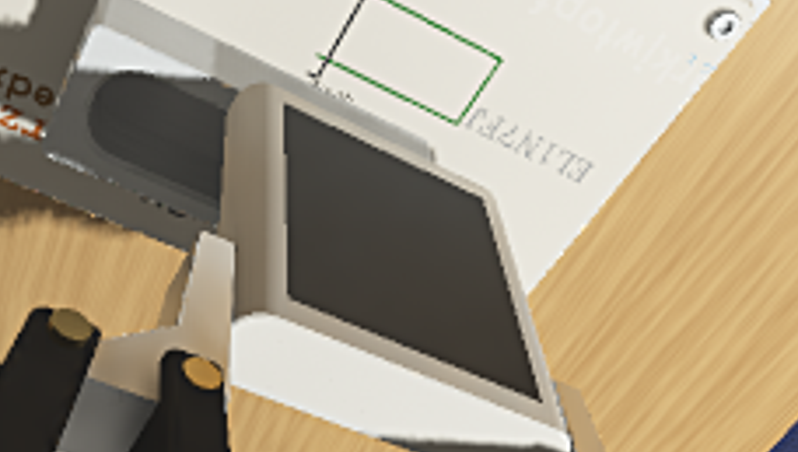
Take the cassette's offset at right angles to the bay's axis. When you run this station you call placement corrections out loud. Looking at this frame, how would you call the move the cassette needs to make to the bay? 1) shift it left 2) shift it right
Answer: 1
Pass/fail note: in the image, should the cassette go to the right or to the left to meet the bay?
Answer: To the left
